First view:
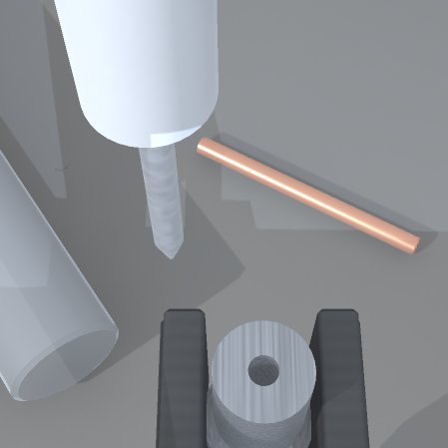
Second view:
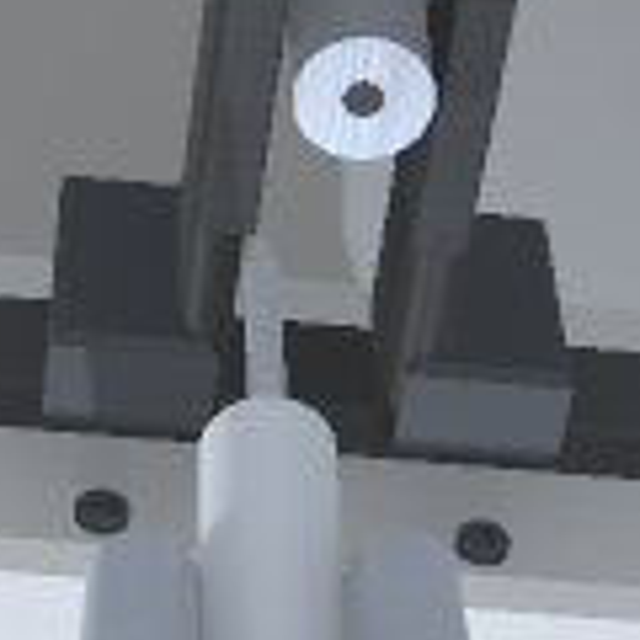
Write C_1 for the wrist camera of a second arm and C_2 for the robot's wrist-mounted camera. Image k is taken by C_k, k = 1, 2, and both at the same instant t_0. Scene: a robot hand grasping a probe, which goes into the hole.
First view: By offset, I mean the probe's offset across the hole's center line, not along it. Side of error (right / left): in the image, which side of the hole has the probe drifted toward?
Left

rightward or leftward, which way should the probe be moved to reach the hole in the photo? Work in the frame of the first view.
rightward

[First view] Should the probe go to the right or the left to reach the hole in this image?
The right

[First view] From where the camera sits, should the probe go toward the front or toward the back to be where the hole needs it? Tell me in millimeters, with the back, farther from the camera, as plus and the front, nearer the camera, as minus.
-2.6 mm

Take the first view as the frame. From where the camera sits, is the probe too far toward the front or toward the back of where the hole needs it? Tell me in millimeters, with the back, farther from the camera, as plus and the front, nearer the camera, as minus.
+2.6 mm
